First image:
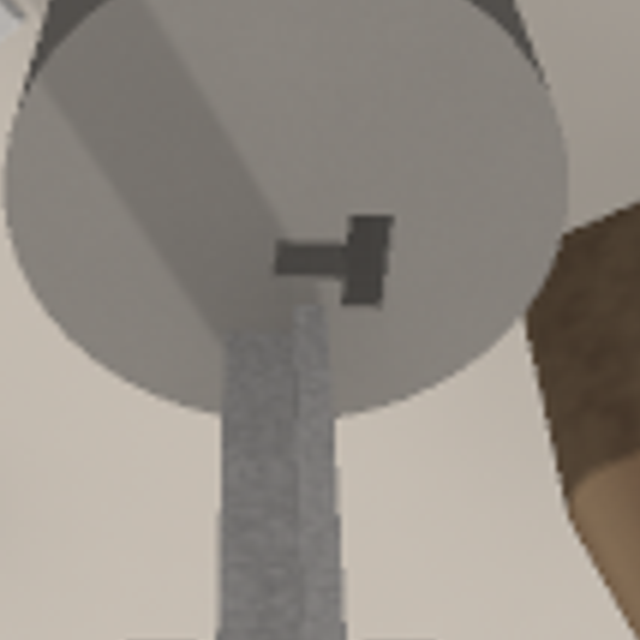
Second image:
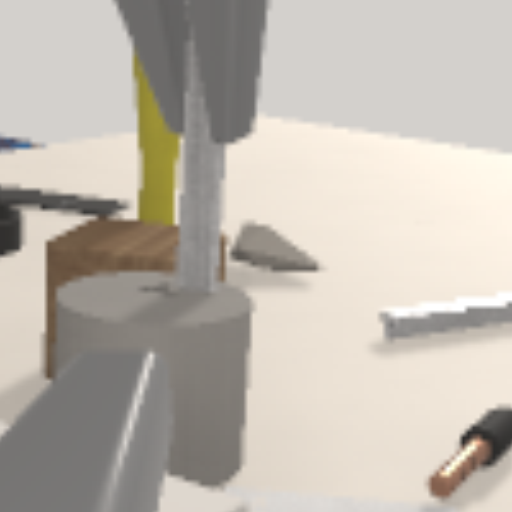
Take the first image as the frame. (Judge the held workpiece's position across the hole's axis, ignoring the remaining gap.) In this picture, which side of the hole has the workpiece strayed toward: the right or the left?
It has strayed toward the left.
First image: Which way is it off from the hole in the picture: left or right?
Left
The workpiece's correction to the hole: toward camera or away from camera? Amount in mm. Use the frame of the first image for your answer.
Toward camera, 8 mm.
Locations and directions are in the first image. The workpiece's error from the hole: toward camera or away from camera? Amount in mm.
Away from camera, 8 mm.
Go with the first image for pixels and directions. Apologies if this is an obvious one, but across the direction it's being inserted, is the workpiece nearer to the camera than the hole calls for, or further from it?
further
